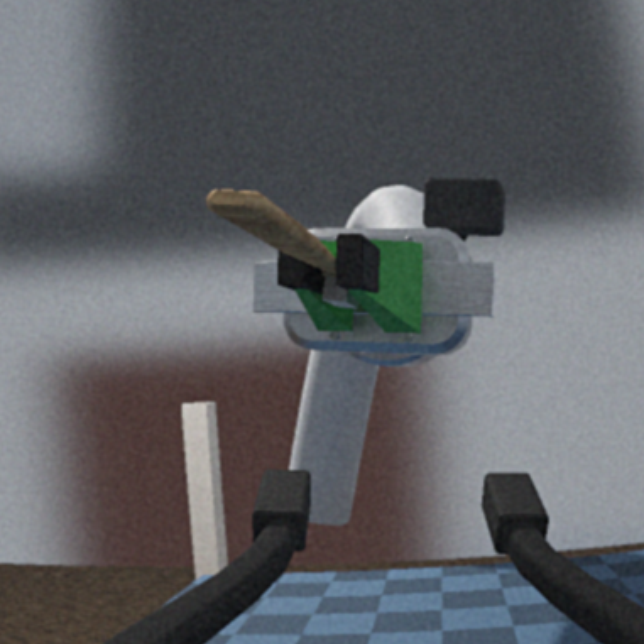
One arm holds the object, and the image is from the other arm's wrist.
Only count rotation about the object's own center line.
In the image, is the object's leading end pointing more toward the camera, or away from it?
toward
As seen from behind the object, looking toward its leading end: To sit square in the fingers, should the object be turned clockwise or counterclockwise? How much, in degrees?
clockwise, 6 deg
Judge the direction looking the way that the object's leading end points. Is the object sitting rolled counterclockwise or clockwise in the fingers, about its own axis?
counterclockwise
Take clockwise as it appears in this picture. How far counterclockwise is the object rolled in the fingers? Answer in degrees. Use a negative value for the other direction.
-6
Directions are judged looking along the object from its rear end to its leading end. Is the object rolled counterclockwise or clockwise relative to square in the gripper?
counterclockwise
